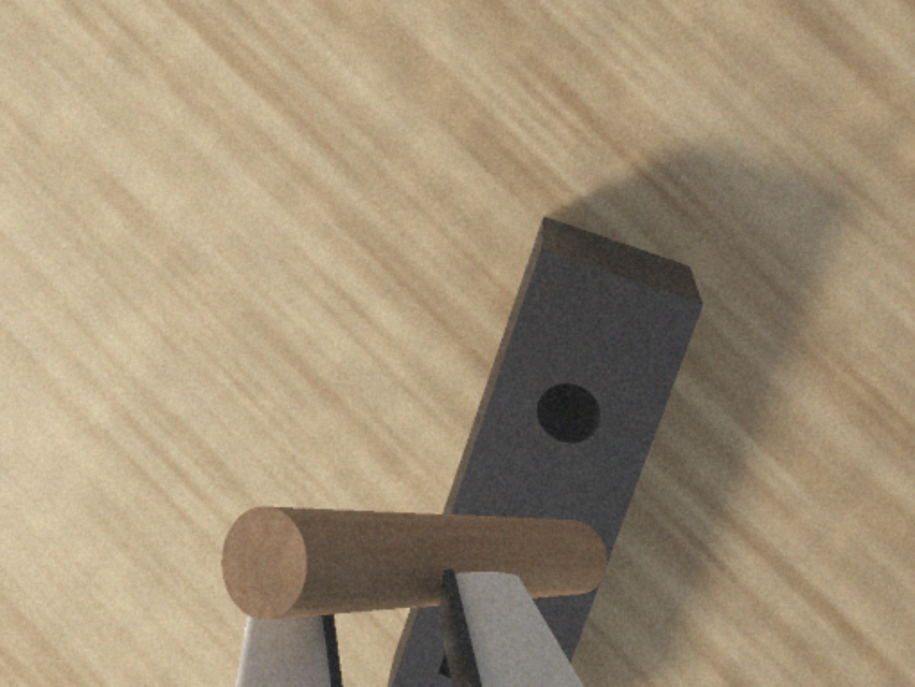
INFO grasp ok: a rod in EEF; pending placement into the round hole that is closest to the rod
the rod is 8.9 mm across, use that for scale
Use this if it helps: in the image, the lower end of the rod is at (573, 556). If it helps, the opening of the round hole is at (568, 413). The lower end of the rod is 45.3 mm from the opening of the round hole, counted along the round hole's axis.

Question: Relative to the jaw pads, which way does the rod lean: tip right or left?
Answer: right

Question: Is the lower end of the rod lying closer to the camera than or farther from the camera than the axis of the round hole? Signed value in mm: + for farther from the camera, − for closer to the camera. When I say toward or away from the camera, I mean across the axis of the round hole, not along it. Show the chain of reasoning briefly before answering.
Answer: Tip at (573, 556), round hole at (568, 413)
Gap along the axis ≈ 45.3 mm
Pushed straight in, it lands at (571, 413)
Its miss has a component of 0.3 px farther from the camera
Scale that way ≈ 5.76 px/mm
Offset = 0.3 / 5.76 = 0.1 mm
Final answer: 0.1

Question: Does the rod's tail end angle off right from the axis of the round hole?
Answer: no

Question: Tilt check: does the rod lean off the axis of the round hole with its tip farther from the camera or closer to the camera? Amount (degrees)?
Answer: farther, 27°

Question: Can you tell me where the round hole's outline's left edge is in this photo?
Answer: (537, 411)

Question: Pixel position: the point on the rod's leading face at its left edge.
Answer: (541, 553)

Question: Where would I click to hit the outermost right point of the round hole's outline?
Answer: (600, 415)

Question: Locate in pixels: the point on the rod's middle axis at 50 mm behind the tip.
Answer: (384, 559)

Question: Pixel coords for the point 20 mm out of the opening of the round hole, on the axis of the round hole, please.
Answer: (569, 467)

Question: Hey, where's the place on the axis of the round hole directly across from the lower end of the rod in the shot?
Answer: (570, 555)

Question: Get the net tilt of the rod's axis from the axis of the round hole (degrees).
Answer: 34°
